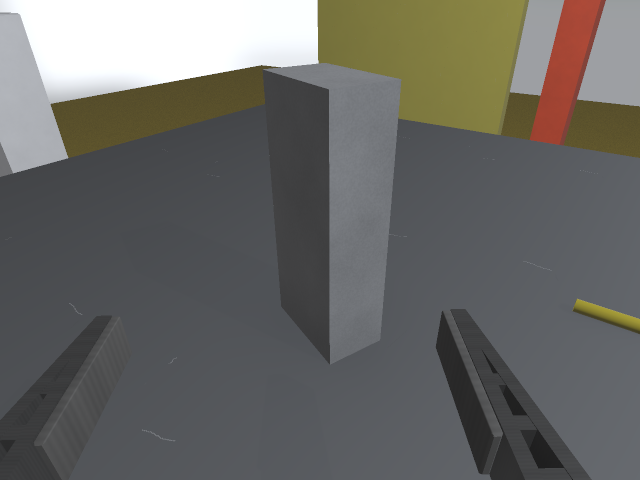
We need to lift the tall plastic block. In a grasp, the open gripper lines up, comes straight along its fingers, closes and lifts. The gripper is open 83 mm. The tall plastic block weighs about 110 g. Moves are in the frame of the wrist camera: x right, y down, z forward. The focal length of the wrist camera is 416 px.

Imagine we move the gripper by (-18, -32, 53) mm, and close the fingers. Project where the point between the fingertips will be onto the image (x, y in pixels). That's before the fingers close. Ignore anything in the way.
(250, 220)

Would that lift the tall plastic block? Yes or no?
No

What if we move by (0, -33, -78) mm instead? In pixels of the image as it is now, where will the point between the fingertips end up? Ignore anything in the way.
(196, 126)

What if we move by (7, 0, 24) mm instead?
(311, 315)

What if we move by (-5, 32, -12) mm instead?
(256, 473)
